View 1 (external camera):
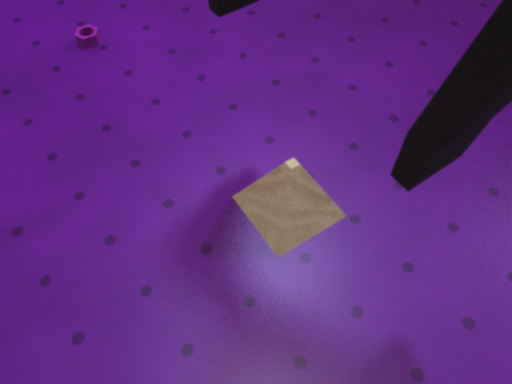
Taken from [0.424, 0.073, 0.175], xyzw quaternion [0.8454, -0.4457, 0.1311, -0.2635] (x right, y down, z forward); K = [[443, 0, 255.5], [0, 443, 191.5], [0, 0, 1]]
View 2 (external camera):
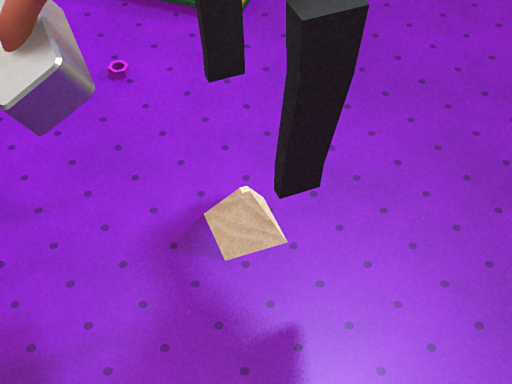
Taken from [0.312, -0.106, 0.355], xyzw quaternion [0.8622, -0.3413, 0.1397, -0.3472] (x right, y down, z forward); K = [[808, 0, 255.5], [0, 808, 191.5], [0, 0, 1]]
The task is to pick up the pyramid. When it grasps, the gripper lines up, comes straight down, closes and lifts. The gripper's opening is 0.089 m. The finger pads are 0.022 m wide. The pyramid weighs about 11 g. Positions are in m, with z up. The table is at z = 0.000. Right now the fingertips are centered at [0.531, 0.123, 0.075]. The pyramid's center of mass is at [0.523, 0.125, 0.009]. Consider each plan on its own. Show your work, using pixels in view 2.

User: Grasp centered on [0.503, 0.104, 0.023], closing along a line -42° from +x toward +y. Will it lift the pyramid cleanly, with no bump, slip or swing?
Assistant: Open fingertips: [160, 240] and [325, 239]
Their height above the table: 0.023 m
Way in: clear.
Between the pads: nothing. They close 0.009 m to the side of it.
Answer: No

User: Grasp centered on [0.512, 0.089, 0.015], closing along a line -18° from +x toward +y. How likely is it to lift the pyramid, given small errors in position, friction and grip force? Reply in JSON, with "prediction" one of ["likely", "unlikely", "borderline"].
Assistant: Open fingertips: [198, 284] and [345, 229]
Their height above the table: 0.015 m
Way in: clear.
Between the pads: nothing. They close 0.014 m to the side of it.
Answer: {"prediction": "unlikely"}
